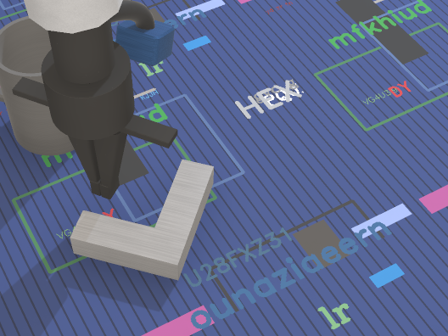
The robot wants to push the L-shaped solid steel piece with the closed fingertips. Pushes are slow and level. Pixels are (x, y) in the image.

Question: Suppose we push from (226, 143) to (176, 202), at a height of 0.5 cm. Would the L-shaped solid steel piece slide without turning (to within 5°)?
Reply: Yes
